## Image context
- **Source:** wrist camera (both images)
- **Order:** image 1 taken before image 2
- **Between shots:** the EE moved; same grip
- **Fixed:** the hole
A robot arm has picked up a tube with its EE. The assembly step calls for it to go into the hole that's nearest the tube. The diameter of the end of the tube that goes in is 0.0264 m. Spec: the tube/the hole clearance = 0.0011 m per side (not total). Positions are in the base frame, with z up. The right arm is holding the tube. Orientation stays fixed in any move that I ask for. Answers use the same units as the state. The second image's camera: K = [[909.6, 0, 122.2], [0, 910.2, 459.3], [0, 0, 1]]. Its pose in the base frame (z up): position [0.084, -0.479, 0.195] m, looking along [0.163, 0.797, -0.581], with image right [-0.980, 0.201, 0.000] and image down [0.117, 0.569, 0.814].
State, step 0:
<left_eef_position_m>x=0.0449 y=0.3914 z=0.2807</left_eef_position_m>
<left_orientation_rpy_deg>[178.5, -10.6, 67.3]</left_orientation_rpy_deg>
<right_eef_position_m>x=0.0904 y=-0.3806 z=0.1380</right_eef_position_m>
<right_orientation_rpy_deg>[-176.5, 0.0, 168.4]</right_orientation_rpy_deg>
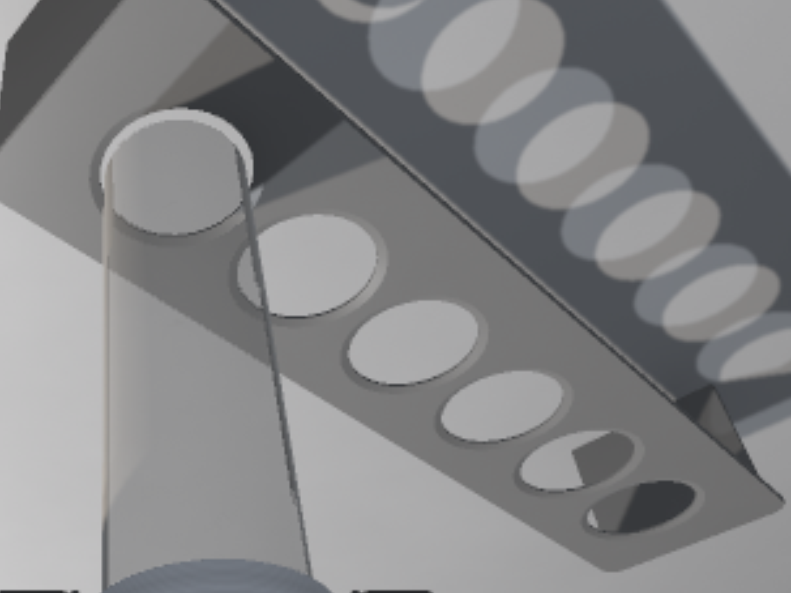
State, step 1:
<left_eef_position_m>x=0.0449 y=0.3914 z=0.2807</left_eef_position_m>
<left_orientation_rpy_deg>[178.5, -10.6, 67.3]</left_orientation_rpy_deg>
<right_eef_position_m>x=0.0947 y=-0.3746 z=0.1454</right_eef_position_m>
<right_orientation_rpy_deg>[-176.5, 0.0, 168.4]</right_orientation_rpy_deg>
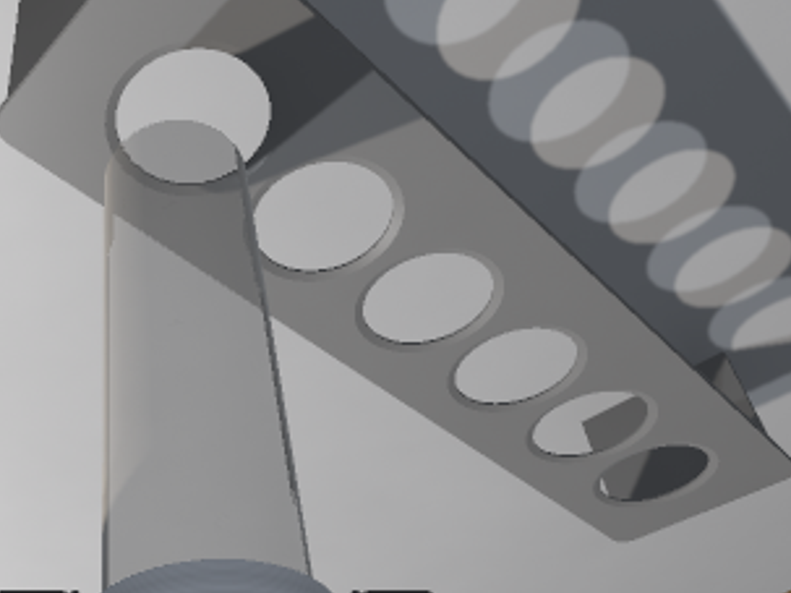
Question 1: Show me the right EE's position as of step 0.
x=0.0904 y=-0.3806 z=0.1380

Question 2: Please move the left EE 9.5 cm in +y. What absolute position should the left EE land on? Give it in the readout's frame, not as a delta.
x=0.0449 y=0.4864 z=0.2807
